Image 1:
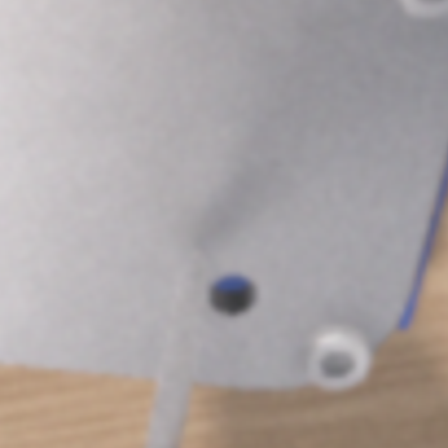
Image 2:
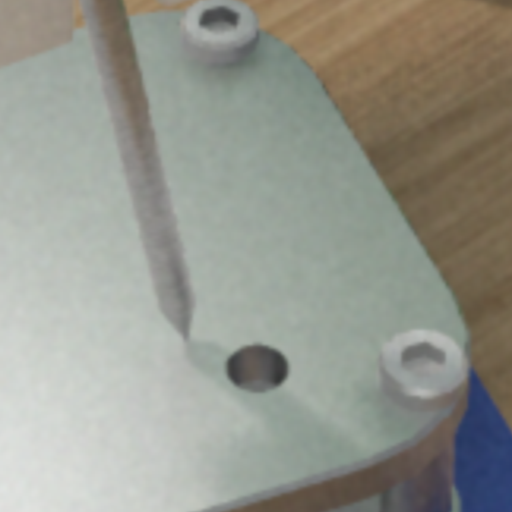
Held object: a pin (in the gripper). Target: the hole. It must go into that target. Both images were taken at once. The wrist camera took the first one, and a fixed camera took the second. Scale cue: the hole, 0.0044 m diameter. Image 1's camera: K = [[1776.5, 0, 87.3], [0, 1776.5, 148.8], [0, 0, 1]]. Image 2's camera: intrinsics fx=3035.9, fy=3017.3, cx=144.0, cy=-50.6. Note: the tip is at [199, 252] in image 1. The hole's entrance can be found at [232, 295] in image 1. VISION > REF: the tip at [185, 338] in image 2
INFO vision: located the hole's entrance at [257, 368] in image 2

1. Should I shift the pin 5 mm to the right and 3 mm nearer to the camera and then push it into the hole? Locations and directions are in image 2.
No. Tilt the pin's tail end 8° to the right and 4° further from the camera, pivoting on its tip. Then make that move, and guide it straight in.
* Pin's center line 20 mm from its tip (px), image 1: [172, 400]
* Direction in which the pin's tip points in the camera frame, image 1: [0.16, -0.52, 0.84]
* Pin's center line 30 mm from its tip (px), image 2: [111, 42]
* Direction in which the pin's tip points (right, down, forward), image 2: [0.16, 0.70, 0.69]
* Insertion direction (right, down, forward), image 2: [0.03, 0.76, 0.65]
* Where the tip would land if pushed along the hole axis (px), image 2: [185, 340]
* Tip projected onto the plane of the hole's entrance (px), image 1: [199, 251]
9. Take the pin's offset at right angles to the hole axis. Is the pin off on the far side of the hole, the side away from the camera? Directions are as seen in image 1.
No
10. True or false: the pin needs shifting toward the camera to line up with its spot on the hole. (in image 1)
False
